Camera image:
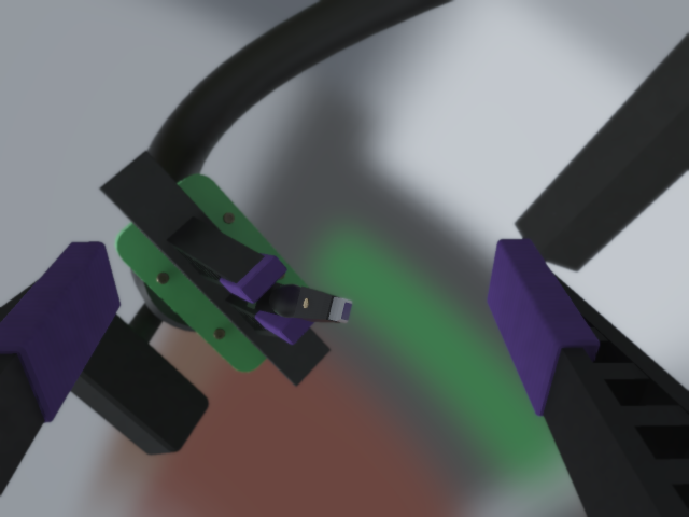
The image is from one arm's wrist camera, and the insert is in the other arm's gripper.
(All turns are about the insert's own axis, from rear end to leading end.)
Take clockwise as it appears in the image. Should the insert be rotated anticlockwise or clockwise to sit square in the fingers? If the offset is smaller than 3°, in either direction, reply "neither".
clockwise
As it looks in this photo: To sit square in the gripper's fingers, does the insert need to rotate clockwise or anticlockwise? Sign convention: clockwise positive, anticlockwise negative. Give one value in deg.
31
